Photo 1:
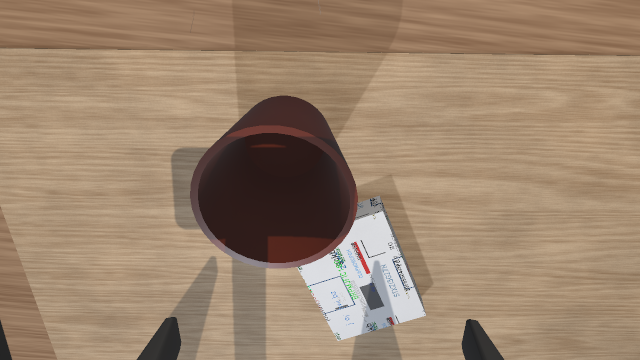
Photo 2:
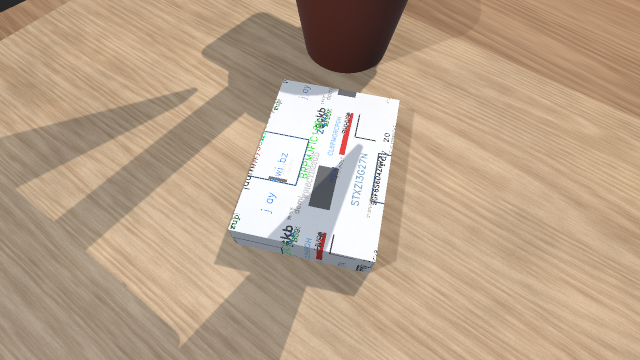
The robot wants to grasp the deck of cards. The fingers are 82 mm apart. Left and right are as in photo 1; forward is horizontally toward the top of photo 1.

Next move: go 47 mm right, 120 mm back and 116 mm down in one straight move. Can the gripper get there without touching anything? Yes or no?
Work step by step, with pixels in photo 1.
Path of the gripper's tip: (321, 331) to (396, 328)
Height above the table: 156 mm to 40 mm
Nothing is in the way.
Answer: Yes
